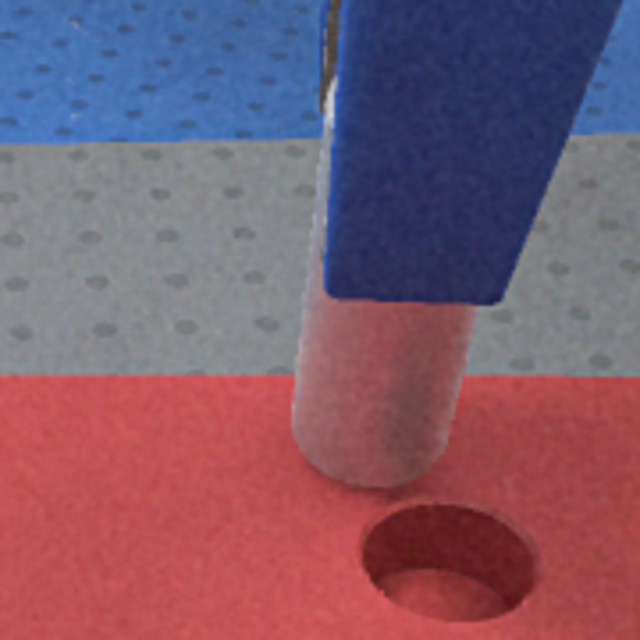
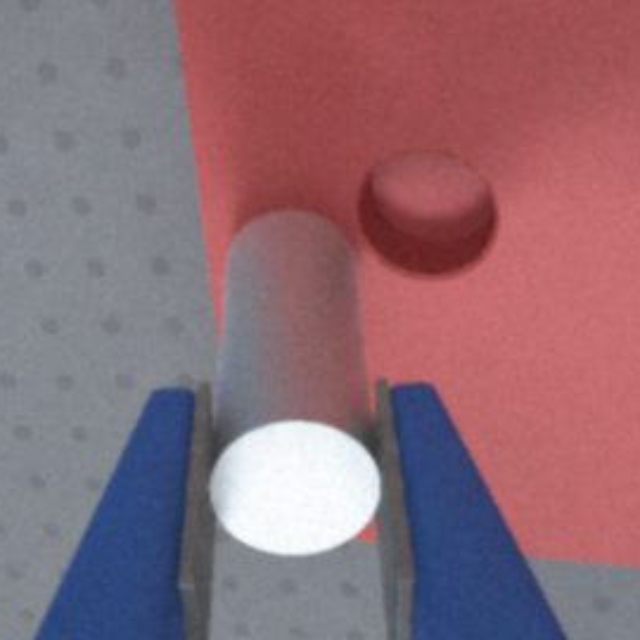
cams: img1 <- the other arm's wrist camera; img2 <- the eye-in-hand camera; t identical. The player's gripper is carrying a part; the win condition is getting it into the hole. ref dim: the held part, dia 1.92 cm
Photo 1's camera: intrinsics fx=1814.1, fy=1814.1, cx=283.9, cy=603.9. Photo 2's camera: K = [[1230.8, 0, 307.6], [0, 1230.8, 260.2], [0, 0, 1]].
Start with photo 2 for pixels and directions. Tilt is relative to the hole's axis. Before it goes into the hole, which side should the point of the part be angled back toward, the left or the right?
It should be angled back toward the right.
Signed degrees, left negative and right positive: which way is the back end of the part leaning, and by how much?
+14°
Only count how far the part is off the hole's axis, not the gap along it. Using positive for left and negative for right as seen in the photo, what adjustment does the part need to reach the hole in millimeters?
-15 mm
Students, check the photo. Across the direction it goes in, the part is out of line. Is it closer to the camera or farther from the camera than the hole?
Farther
